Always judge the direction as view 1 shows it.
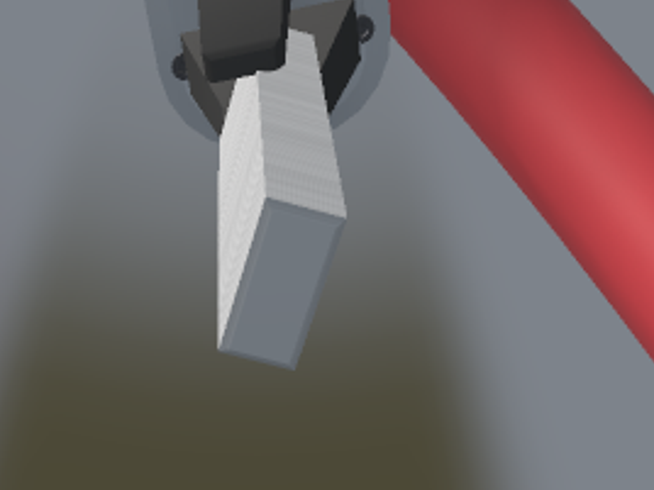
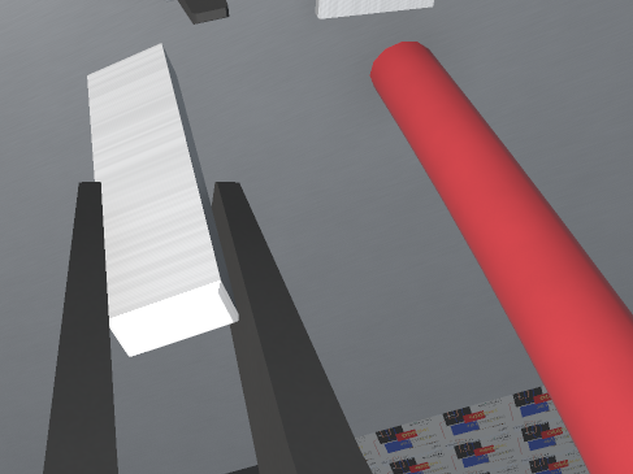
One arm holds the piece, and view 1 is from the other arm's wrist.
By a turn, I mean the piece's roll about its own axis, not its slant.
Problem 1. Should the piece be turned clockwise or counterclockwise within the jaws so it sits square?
Counterclockwise
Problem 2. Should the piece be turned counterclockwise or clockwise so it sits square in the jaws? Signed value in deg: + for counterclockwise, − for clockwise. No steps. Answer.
+26.1
